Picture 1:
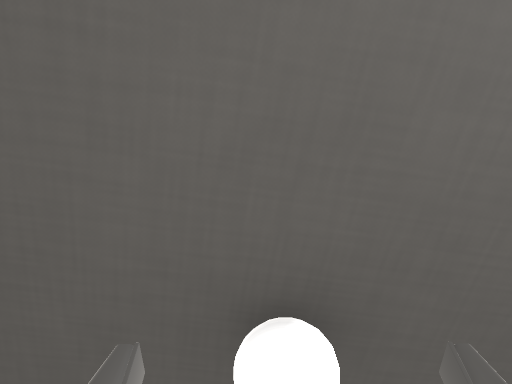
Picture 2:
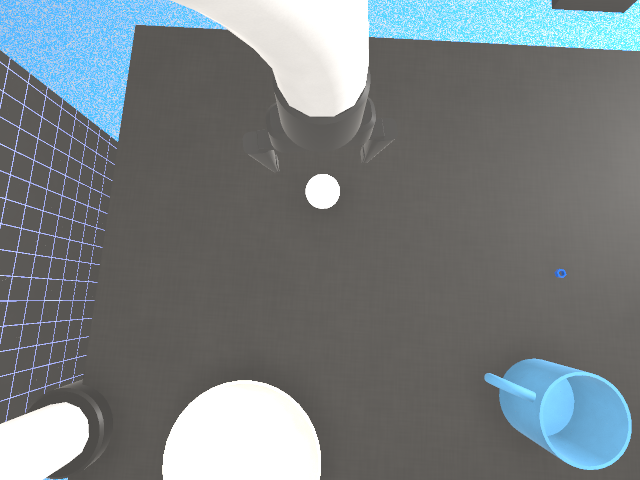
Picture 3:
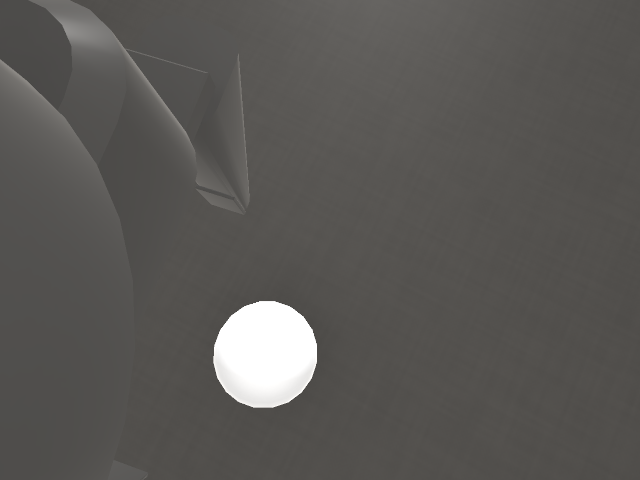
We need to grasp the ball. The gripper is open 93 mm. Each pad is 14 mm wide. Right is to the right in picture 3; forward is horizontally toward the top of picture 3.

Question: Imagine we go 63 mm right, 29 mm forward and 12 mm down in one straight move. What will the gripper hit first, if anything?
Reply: The ball
